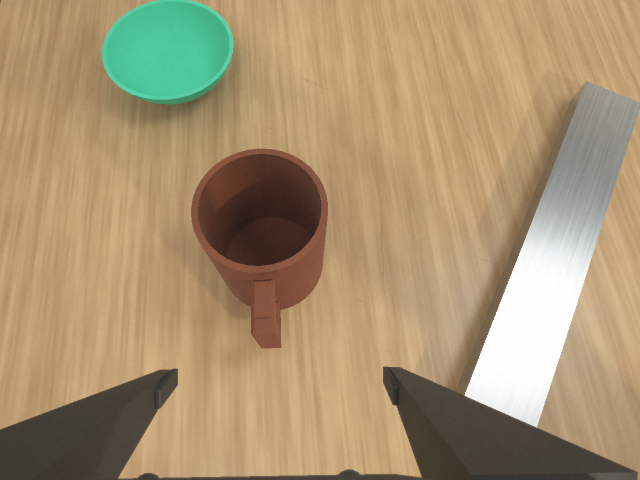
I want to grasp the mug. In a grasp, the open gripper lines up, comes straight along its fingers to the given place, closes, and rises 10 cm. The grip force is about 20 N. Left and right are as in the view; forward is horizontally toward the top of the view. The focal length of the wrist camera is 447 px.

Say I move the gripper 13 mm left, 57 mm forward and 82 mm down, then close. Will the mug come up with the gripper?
Yes

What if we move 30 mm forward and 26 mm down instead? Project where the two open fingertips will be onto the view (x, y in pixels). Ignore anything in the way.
(201, 309) and (370, 308)

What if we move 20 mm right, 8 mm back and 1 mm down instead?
(230, 399) and (437, 397)
